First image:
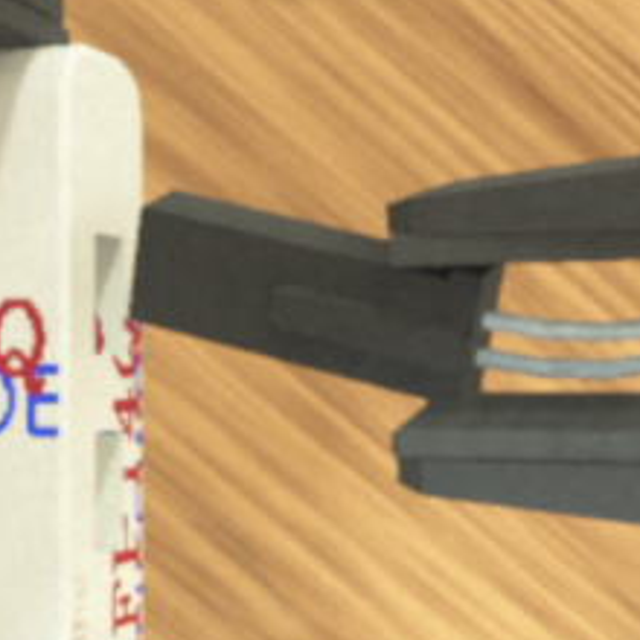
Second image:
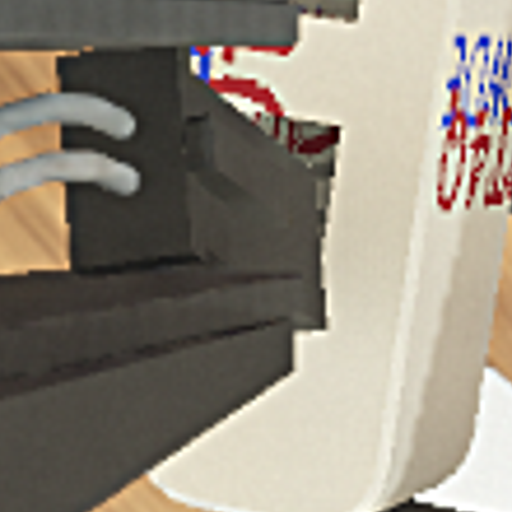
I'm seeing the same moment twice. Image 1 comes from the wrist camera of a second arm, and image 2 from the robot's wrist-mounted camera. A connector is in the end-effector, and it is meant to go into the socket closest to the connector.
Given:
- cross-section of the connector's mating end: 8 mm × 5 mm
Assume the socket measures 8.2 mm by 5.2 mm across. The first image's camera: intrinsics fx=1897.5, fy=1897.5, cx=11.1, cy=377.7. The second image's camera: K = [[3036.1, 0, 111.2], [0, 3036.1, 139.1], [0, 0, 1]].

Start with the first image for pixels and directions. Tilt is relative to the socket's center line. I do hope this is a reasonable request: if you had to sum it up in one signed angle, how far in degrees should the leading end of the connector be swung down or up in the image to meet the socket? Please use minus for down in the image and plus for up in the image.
-15°
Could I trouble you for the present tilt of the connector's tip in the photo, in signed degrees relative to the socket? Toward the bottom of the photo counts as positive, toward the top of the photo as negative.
-15°
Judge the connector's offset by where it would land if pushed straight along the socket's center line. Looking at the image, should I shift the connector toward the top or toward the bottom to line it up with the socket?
Shift it toward the bottom of the image.
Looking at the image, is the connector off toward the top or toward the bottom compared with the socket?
It's off toward the top of the image.
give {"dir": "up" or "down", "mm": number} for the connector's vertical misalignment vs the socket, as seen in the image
{"dir": "up", "mm": 2.7}
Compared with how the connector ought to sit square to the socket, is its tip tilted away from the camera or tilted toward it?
Away from the camera
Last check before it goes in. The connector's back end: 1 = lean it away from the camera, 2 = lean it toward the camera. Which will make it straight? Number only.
1
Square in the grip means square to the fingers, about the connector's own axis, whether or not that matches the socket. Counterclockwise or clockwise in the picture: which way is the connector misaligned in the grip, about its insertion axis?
counterclockwise
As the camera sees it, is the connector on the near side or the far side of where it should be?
the near side
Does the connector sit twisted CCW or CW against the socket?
It sits twisted 18° CCW.
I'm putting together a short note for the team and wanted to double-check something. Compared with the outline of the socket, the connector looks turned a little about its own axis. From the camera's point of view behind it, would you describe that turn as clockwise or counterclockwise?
Counterclockwise
